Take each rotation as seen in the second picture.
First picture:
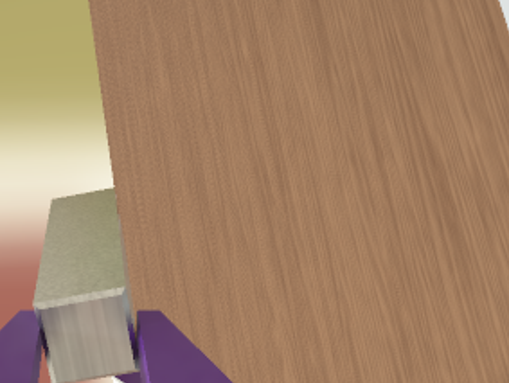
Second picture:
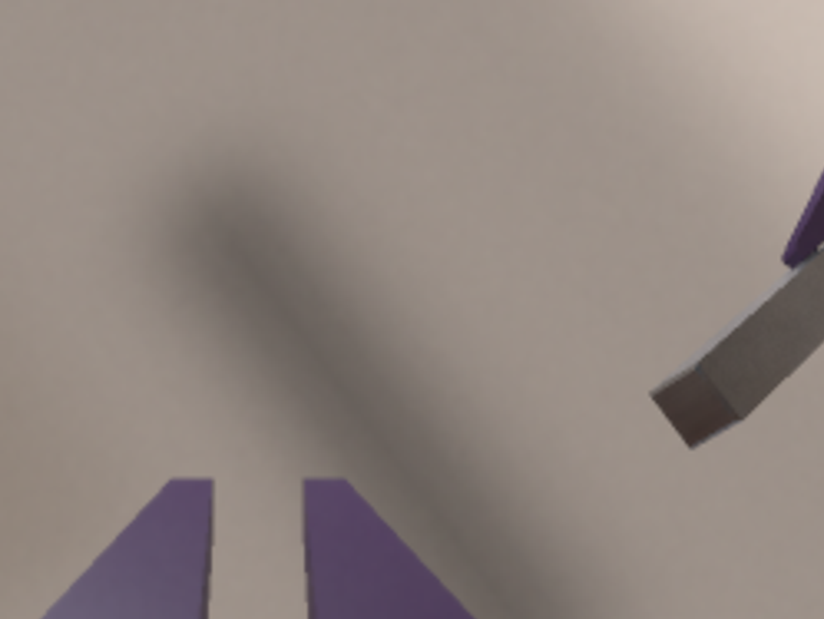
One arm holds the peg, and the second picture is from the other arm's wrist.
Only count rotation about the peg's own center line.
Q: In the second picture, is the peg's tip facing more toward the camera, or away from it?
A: Toward
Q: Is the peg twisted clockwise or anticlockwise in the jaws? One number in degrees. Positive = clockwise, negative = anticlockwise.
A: 11
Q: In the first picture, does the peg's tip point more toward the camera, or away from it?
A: Away
